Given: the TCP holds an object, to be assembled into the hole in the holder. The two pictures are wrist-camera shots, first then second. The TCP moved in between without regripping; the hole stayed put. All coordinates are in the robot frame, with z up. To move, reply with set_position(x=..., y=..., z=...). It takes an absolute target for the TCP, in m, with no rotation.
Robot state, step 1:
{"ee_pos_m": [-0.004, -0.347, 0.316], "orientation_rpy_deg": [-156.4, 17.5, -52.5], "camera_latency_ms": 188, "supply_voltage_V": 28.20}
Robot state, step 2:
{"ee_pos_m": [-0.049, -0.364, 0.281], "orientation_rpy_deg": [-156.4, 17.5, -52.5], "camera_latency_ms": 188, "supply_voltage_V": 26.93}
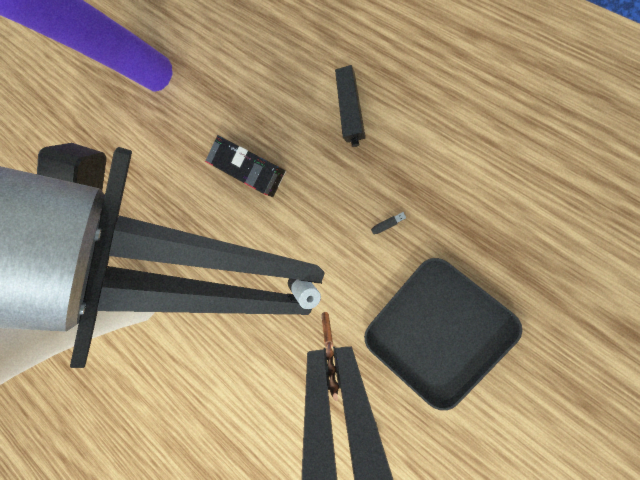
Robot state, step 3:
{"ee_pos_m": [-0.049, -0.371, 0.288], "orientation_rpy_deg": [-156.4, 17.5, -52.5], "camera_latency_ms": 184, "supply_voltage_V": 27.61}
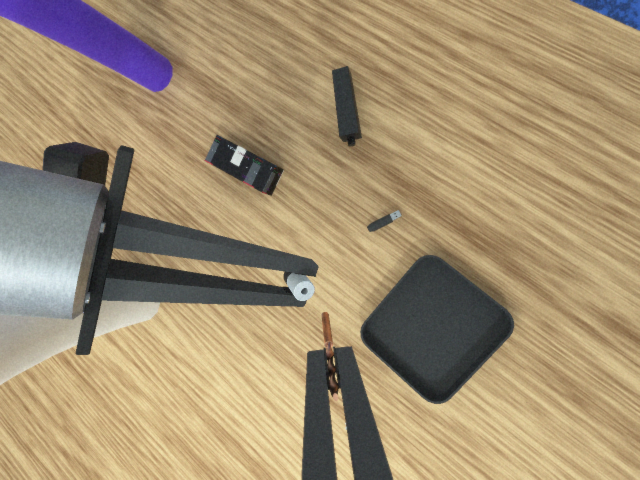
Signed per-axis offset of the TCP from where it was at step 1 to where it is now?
[-0.045, -0.024, -0.028]
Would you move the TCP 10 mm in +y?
set_position(x=-0.049, y=-0.361, z=0.288)
